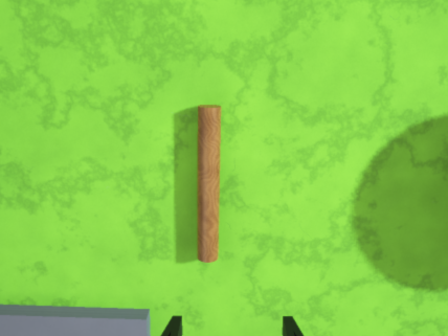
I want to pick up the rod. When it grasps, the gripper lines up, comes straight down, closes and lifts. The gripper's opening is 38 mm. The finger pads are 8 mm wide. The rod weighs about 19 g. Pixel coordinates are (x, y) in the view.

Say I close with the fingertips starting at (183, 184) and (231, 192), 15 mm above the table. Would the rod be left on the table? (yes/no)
yes
